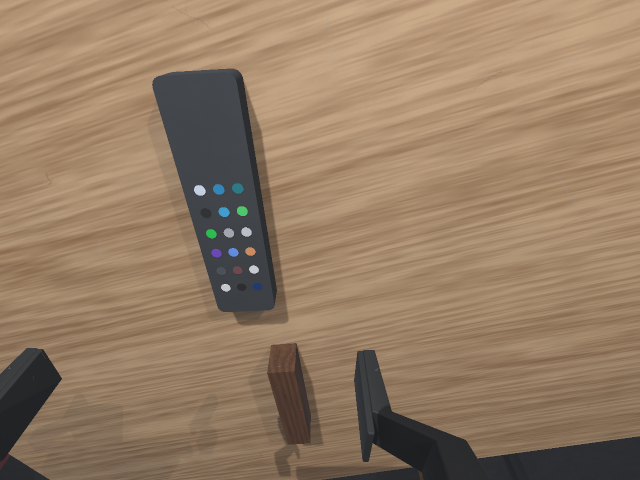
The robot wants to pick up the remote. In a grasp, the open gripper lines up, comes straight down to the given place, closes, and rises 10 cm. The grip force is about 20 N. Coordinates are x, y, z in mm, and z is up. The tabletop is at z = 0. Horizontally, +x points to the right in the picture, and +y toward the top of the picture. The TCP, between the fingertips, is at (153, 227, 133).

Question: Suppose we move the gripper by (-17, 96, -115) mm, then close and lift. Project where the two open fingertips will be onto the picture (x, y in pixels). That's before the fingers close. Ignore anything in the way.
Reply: (89, 43) and (310, 48)

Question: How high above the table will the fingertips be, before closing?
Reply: 18 mm

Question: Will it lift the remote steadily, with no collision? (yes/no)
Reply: no
